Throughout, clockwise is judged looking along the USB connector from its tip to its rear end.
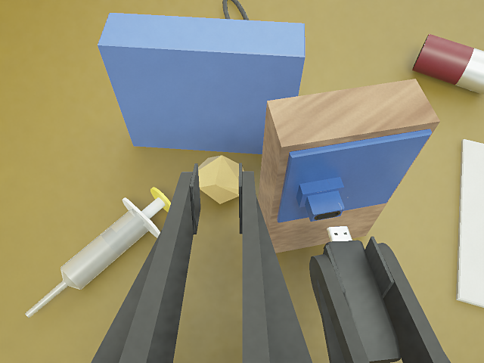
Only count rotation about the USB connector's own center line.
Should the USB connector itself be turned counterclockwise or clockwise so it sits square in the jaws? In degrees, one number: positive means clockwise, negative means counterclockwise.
10
